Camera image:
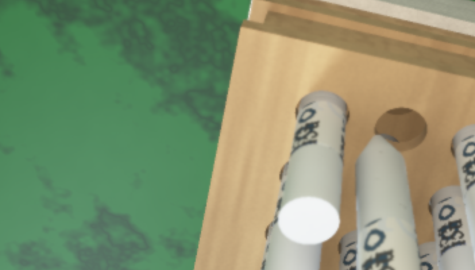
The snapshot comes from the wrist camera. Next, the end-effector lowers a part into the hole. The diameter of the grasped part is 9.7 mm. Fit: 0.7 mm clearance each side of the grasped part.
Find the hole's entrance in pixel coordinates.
(400, 129)
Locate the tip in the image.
(377, 139)
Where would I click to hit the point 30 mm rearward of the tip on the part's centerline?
(388, 250)
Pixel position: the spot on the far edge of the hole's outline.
(401, 151)
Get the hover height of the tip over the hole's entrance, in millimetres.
3.0 mm
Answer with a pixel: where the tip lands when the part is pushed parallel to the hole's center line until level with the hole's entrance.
(377, 131)
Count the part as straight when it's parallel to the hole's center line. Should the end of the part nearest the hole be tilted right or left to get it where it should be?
right
